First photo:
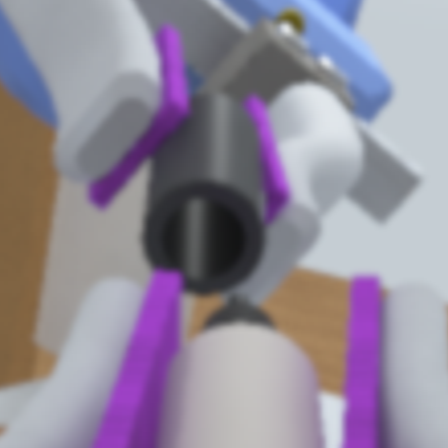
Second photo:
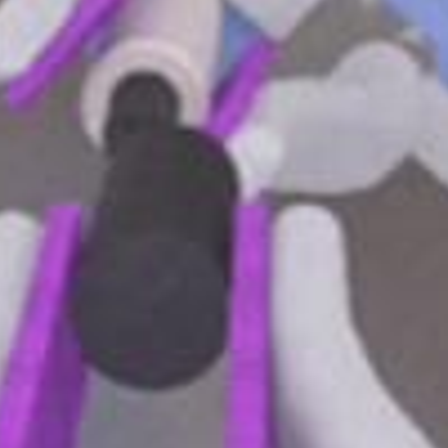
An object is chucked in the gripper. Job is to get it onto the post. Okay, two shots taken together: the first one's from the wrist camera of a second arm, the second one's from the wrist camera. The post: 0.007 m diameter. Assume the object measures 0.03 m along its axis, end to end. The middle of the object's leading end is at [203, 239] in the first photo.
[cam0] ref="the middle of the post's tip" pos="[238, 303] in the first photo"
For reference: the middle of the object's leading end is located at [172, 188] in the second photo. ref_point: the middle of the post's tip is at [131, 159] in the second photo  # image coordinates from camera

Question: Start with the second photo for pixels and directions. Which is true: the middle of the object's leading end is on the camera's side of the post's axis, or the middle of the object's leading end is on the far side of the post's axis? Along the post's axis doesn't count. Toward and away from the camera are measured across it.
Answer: Camera's side

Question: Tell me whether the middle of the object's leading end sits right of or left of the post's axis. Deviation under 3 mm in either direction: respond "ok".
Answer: Right

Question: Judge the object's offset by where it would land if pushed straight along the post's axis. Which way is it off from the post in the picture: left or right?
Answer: Right
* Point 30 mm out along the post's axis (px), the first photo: [236, 194]
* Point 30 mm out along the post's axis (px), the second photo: [102, 272]
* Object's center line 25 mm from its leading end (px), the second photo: [155, 290]
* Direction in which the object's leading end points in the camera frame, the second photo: [0.03, -0.26, 0.97]
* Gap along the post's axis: 9.2 mm
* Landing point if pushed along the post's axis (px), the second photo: [178, 158]
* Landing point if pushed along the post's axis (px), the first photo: [202, 275]
